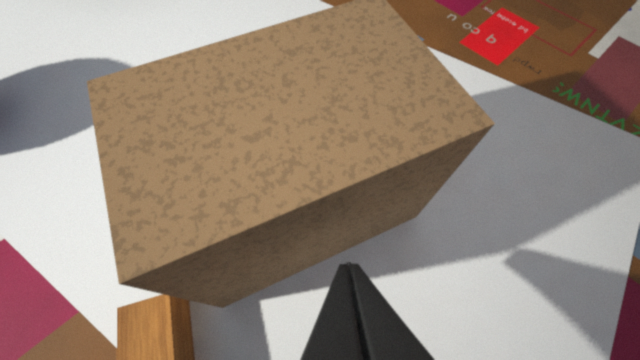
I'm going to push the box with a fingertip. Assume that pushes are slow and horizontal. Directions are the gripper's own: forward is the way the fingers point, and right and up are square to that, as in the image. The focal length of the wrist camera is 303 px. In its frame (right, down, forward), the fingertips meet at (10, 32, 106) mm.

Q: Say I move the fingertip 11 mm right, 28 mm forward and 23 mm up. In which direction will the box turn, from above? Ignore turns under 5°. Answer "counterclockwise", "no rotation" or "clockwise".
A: counterclockwise

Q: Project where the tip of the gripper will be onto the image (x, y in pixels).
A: (370, 178)

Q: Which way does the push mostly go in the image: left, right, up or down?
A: up

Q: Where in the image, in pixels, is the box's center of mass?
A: (293, 166)

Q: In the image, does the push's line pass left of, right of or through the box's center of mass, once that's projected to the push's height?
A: Right of it
